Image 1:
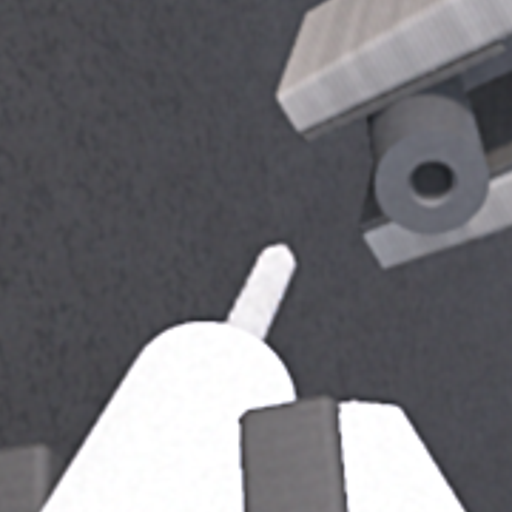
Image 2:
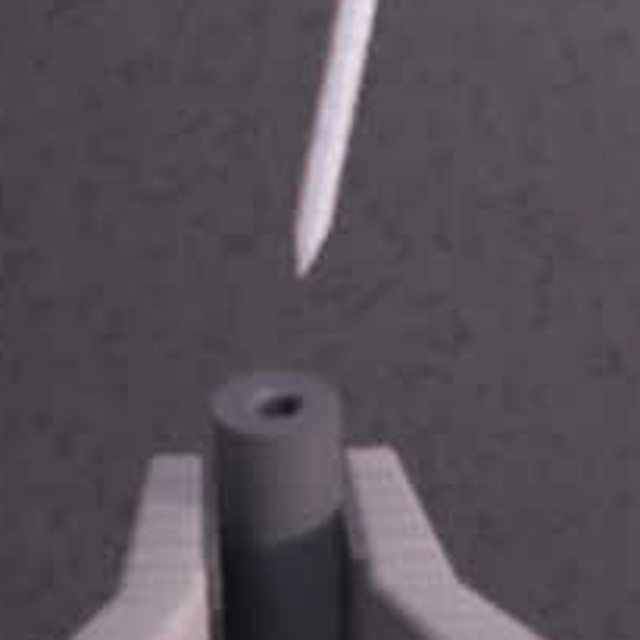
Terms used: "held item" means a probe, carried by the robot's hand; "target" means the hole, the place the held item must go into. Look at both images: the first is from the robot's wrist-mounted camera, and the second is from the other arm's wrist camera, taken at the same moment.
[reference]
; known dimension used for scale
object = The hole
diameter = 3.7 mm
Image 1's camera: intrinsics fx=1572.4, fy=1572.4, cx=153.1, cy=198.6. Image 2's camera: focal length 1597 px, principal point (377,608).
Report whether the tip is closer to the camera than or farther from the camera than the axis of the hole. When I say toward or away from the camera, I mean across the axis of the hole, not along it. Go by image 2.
farther

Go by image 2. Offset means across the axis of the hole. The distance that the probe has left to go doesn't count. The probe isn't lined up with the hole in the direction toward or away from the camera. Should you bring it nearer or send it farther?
Nearer

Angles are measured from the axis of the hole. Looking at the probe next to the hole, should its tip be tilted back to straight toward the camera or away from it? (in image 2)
Its tip should be tilted back away from the camera.

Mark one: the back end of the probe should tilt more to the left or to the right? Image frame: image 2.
left

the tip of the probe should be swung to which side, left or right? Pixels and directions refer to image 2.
right
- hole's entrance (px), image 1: (432,183)
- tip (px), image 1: (283,248)
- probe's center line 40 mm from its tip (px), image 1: (195,435)
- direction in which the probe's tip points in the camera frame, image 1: [0.22, -0.27, 0.94]
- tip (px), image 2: (300,275)
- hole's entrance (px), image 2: (276,403)
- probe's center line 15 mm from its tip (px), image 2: (335,96)
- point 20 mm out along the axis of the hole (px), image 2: (271,152)
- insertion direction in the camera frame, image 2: [-0.02, 0.79, 0.61]
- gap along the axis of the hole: 4.2 mm
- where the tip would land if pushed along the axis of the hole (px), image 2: (300,321)
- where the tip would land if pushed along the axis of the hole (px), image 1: (284,227)
